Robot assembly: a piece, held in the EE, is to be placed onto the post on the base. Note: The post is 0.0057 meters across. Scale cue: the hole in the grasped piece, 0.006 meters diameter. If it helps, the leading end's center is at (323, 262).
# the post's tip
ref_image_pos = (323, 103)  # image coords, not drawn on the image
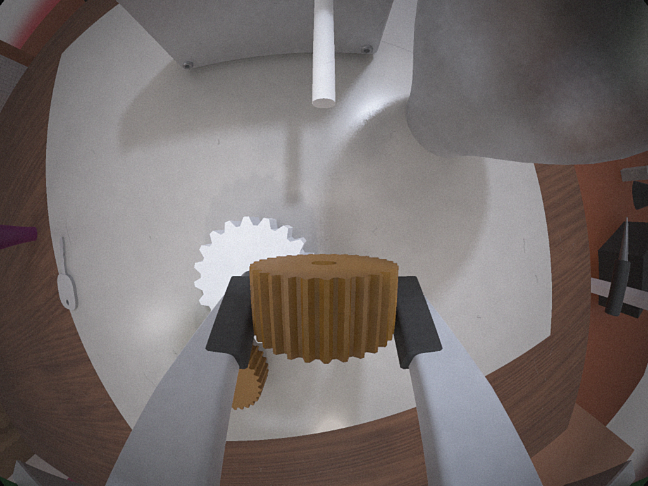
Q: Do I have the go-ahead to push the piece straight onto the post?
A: Yes. It's lined up and straight, so slide it straight on.
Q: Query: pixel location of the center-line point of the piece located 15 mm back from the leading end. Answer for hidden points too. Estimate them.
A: (323, 322)
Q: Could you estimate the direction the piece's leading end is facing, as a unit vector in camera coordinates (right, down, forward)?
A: [0.00, -1.00, -0.08]
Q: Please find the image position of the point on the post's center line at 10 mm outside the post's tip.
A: (323, 140)
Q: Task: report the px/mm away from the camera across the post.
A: 1.8
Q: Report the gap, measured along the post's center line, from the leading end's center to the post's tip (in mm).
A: 39 mm
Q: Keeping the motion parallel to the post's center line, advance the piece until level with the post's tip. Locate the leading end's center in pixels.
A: (323, 103)
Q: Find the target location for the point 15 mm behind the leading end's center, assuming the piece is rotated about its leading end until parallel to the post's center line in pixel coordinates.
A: (323, 322)
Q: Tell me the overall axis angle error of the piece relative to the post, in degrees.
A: 0 deg
